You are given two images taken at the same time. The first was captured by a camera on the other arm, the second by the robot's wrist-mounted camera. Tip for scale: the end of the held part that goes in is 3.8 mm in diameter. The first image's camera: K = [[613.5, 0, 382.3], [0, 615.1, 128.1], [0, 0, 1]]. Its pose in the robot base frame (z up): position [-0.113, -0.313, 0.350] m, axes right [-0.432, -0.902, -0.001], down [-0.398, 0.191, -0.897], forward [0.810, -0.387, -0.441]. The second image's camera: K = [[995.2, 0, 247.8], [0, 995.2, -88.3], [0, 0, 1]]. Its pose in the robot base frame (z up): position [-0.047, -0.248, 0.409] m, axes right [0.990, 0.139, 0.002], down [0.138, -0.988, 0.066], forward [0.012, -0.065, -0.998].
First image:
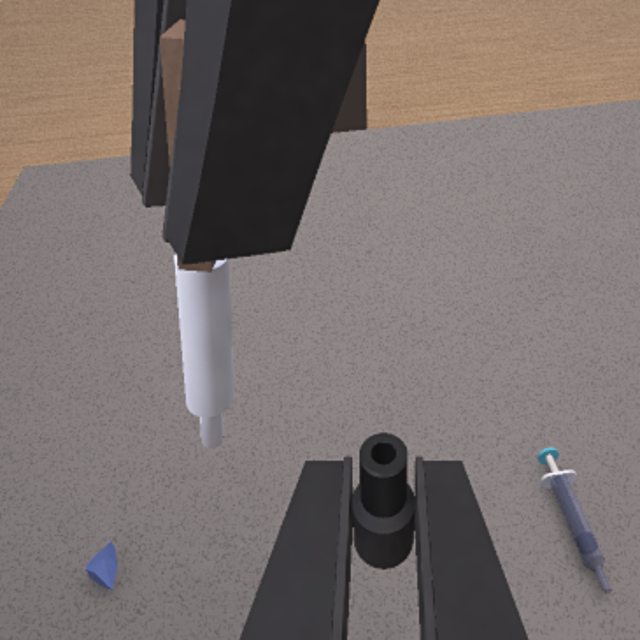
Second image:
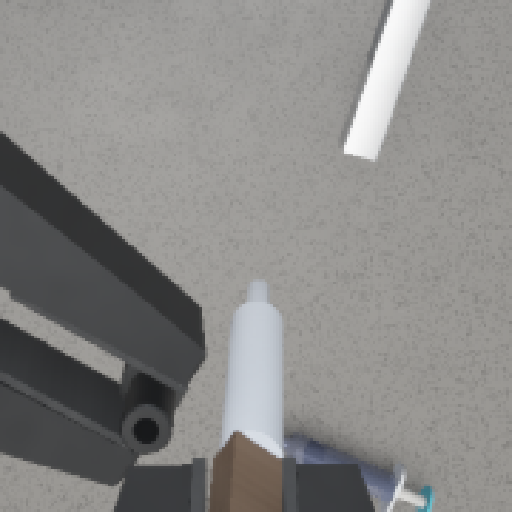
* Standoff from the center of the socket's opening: 0.8 mm
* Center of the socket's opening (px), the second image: [145, 431]
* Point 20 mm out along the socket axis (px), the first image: [383, 368]
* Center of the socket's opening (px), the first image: [383, 452]
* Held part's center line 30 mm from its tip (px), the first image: [205, 307]
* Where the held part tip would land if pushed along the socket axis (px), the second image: [258, 287]
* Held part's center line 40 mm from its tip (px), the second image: [250, 460]
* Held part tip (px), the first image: [212, 439]
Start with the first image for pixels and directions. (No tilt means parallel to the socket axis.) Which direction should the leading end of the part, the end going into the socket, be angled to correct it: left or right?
right
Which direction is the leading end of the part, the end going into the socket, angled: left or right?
left
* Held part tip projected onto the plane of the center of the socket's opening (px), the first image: [213, 442]
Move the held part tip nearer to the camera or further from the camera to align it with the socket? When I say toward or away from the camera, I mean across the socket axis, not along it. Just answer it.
Nearer
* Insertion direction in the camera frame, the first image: [0.00, 0.90, 0.44]
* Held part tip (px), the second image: [258, 290]
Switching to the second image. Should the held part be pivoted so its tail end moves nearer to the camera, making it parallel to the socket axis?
Yes
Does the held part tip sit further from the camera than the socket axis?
No
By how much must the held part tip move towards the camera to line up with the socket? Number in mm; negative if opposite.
-25.2
